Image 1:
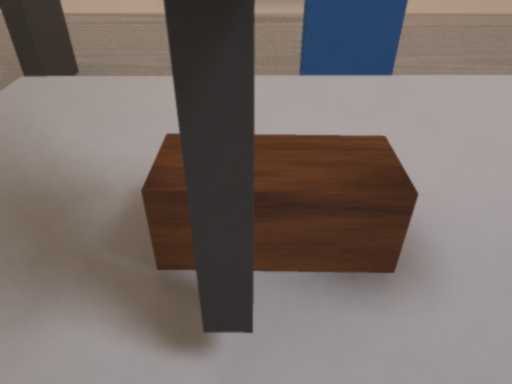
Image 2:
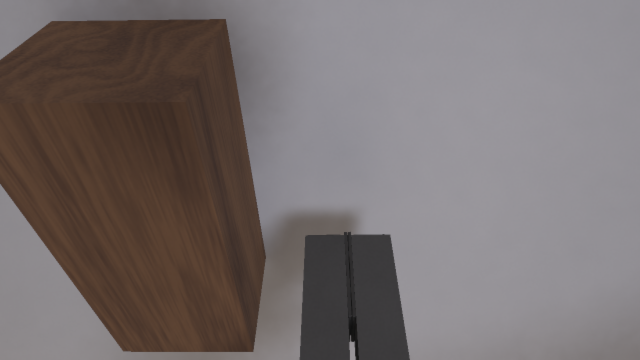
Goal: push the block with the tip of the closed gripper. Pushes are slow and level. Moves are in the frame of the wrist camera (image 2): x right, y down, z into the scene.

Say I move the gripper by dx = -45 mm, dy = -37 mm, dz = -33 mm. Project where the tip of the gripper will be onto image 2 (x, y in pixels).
(178, 122)

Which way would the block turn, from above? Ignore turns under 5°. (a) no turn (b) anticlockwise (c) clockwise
b

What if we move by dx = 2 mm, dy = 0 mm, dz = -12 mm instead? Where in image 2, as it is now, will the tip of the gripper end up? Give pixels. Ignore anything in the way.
(356, 252)

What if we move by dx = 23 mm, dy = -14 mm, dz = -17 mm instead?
(427, 207)
